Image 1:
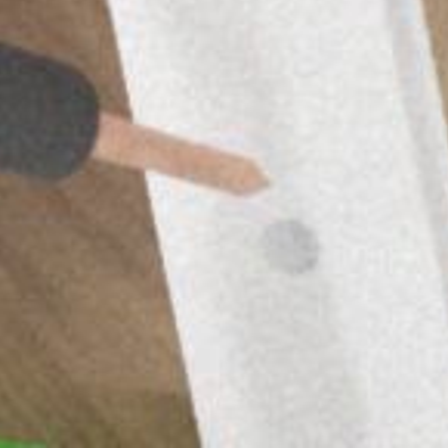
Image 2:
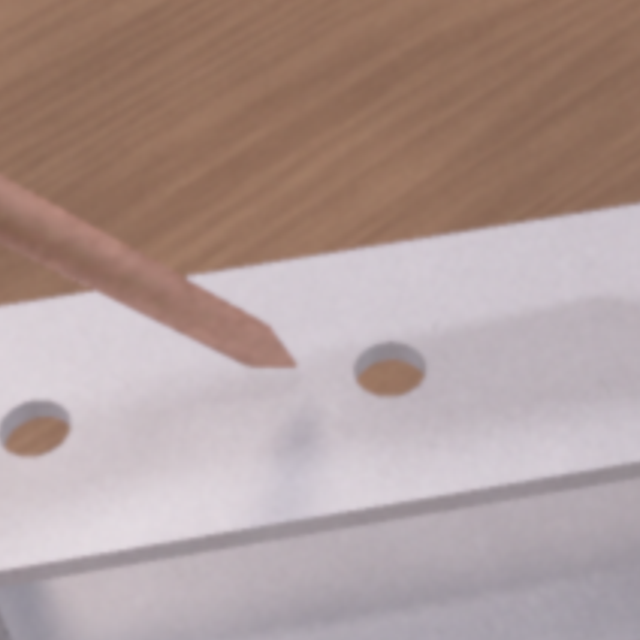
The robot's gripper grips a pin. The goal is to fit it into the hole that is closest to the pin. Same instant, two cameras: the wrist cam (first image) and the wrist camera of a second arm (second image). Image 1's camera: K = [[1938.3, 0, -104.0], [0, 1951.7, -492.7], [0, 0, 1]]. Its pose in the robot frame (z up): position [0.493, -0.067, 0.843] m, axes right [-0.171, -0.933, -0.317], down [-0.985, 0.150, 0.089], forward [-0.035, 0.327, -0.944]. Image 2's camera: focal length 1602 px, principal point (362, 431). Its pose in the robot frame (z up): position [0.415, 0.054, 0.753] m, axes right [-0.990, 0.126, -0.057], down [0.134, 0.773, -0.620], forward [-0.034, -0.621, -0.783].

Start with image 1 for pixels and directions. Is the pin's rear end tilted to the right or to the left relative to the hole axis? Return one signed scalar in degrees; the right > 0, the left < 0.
-26
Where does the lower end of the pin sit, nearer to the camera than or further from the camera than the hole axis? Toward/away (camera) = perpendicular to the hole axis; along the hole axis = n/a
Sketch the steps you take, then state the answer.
Image 1: leading end at (269, 184), hole at (290, 247)
Image 2: leading end at (294, 365), hole at (389, 369)
Let g be the gap along the axis, d the offset away from image 1's camera, and s the offset to the right in image 1
s ≈ -3.6 mm
In image 1 it looks -4.8 mm out along the axis: 0.44 g + 0.9 d + 0.02 s = -4.8
In image 2 it looks 0.8 mm out along the axis: 0.65 g - 0.26 d + 0.71 s = 0.8
Solving: g = 2.6 mm, d = -6.5 mm
Final answer: nearer
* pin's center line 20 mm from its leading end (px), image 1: (171, 155)
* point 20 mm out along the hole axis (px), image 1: (262, 348)
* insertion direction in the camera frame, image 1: [0.32, -0.09, 0.94]
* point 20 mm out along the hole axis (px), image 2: (377, 182)
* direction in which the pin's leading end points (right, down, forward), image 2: [0.51, 0.25, 0.82]
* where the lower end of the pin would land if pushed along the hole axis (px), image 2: (297, 386)
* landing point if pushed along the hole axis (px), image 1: (272, 173)
